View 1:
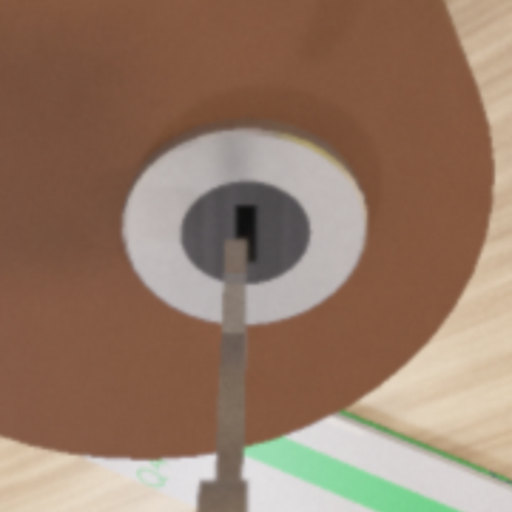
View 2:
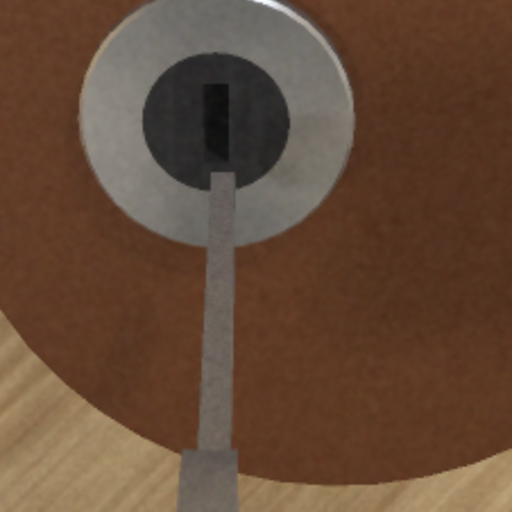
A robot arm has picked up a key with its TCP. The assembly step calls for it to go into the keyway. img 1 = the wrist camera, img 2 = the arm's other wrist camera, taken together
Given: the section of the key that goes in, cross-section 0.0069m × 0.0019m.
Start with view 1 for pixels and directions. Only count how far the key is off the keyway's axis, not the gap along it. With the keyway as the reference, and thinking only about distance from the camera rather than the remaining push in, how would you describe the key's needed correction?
Further from the camera
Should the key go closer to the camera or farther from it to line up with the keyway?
Farther
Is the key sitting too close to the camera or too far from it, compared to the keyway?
Too close
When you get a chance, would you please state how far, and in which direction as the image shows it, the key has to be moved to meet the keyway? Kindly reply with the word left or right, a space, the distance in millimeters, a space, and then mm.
right 0.9 mm
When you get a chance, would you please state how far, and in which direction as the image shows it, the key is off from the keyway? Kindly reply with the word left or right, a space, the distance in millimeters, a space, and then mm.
left 0.9 mm
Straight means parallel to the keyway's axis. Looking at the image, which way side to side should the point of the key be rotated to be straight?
Left
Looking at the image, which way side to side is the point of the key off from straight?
Right
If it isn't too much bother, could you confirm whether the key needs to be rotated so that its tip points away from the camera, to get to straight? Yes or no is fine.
No
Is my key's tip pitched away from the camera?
Yes.
